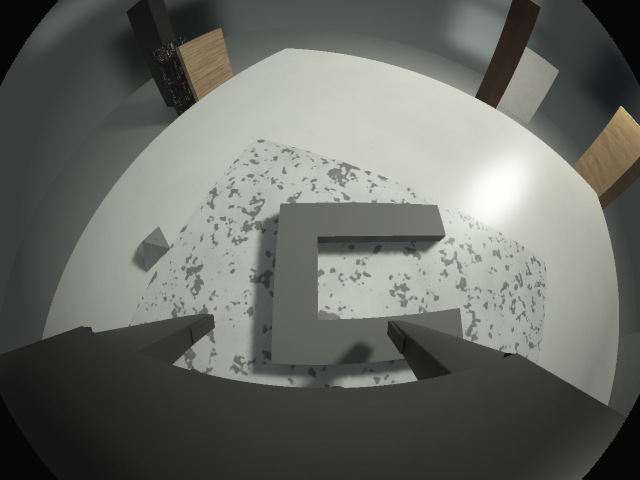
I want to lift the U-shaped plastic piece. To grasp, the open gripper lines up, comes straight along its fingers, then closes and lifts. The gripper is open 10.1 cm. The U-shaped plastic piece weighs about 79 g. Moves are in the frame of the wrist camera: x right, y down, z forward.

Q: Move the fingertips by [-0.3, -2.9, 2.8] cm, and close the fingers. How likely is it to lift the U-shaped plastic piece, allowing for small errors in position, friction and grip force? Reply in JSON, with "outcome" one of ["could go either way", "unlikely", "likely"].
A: {"outcome": "likely"}

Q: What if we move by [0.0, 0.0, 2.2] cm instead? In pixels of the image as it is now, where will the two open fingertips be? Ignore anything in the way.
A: [228, 310] and [377, 315]
